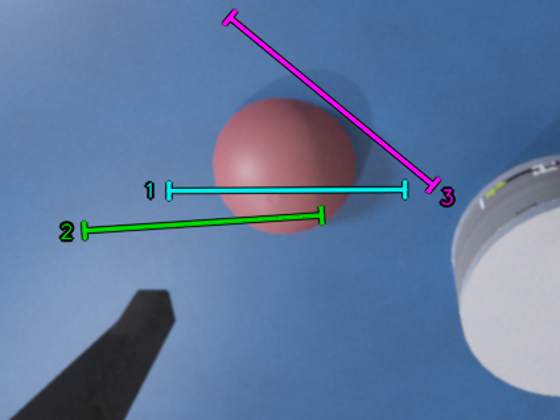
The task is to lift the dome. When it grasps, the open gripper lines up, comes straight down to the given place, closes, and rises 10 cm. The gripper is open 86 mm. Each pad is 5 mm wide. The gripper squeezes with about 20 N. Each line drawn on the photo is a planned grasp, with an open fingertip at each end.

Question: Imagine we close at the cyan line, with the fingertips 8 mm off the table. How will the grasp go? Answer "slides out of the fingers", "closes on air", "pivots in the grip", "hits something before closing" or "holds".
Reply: holds
